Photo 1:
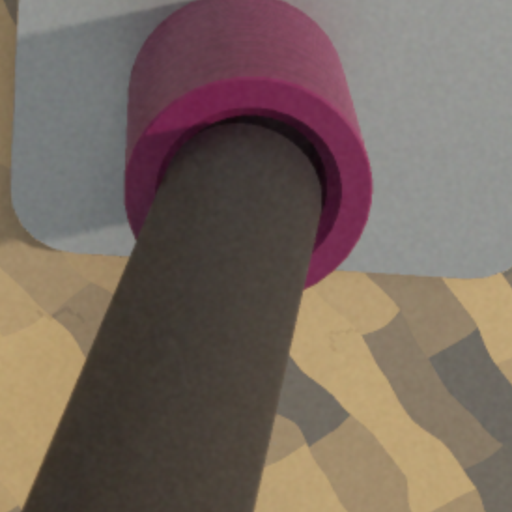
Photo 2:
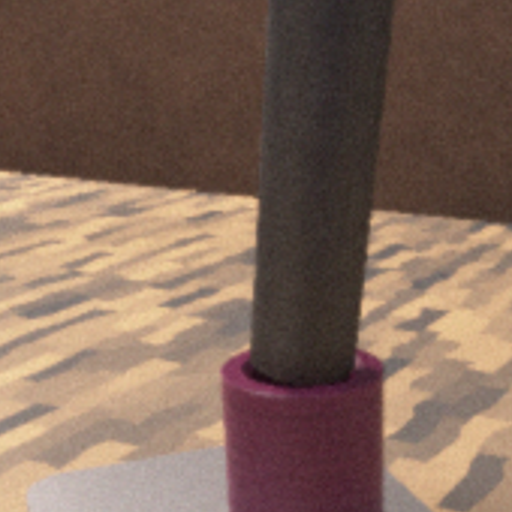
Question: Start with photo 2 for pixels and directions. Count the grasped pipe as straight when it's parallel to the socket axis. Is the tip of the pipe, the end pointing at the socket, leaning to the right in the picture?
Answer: No
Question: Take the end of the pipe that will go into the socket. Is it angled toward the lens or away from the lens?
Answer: Away from the lens
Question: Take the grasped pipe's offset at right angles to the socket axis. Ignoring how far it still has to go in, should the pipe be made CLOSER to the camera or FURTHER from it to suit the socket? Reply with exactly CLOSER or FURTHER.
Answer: FURTHER
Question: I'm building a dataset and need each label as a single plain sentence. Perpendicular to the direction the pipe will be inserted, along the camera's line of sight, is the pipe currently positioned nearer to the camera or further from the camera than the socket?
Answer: It is positioned nearer to the camera.
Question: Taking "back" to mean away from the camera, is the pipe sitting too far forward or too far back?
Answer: too far forward
